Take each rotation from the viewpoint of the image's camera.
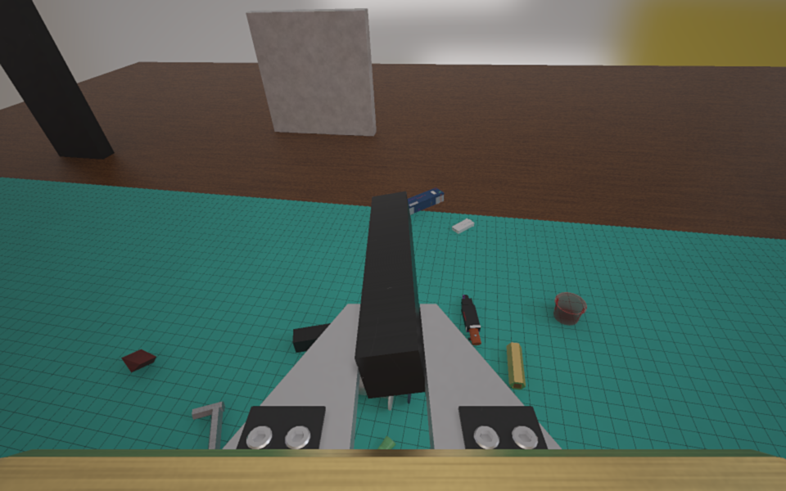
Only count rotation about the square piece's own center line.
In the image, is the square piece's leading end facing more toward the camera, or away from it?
away

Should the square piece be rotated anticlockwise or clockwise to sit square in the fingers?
clockwise

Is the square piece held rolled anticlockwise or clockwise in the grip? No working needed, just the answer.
anticlockwise
